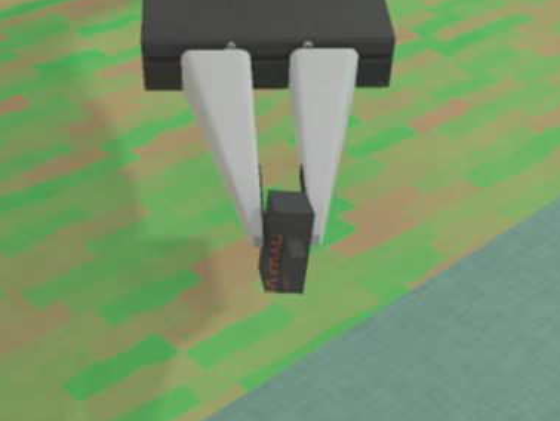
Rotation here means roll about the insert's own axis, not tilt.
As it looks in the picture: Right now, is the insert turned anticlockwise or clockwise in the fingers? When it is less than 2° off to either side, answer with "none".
Clockwise
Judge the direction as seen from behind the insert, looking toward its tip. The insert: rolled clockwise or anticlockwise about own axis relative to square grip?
Anticlockwise
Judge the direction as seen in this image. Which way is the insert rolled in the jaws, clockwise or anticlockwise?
Clockwise
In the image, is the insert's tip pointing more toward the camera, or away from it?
Toward
